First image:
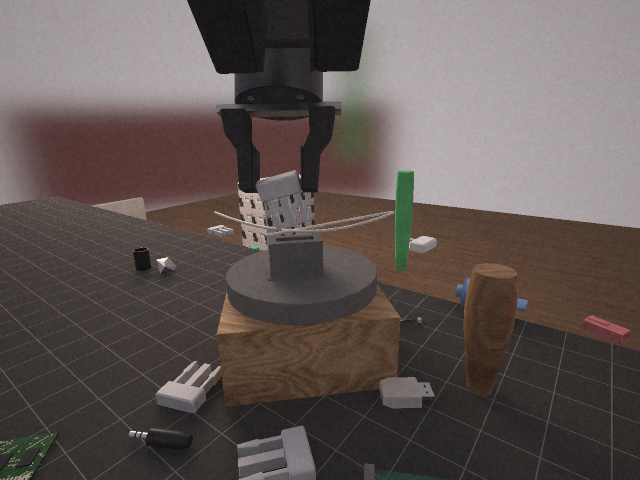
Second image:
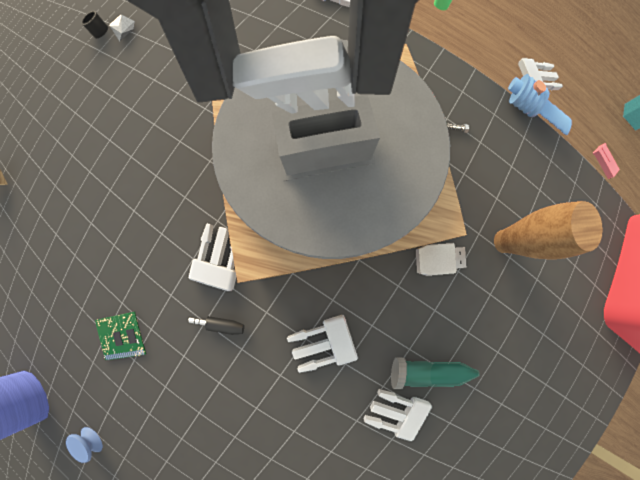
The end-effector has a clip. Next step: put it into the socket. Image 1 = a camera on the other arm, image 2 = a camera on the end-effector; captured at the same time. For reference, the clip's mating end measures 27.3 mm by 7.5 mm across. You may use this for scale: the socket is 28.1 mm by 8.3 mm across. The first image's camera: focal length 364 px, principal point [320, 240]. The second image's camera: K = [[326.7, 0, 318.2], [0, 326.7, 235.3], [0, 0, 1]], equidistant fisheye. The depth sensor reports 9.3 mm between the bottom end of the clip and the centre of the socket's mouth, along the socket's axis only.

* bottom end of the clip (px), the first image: [293, 224]
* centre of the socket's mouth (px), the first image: [294, 238]
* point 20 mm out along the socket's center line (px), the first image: [293, 212]
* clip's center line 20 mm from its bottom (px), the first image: [285, 201]
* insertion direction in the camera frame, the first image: [0.02, 0.95, 0.31]
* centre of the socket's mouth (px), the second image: [325, 123]
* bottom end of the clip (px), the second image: [321, 100]
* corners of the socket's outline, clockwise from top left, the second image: [287, 121], [357, 108], [362, 126], [291, 139]
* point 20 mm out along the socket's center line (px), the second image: [325, 98]
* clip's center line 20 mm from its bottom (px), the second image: [305, 83]
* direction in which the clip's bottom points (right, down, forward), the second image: [0.26, -0.12, 0.96]
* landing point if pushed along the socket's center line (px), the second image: [321, 111]
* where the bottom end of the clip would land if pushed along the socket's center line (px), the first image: [294, 236]
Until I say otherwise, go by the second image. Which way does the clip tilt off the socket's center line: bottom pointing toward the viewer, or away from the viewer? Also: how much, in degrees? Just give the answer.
13 degrees away
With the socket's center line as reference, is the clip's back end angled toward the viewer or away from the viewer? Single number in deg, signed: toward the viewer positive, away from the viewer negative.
13
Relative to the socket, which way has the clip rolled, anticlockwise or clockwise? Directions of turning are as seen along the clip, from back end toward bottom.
clockwise
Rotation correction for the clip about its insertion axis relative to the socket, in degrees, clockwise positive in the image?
-11
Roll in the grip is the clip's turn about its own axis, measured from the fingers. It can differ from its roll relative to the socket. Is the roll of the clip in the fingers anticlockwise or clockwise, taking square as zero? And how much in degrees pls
2 degrees anticlockwise
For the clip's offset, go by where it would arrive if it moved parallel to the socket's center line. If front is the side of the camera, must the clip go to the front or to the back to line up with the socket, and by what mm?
To the front, 5.3 mm.
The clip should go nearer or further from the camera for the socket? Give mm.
Nearer, 5.3 mm.
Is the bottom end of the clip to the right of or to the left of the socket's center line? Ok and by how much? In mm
1.3 mm left
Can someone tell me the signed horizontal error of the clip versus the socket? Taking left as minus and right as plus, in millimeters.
-1.3 mm
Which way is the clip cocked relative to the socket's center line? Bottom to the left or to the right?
right
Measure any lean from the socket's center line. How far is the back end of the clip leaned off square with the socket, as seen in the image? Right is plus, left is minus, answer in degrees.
-14°
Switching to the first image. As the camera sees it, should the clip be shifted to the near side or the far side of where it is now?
the near side
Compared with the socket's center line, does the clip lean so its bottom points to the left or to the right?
right
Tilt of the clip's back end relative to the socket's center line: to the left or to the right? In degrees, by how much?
16 degrees left
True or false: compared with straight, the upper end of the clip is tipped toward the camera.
True
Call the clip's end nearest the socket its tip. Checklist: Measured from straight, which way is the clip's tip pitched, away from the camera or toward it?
The tip is pitched 11° away from the camera.
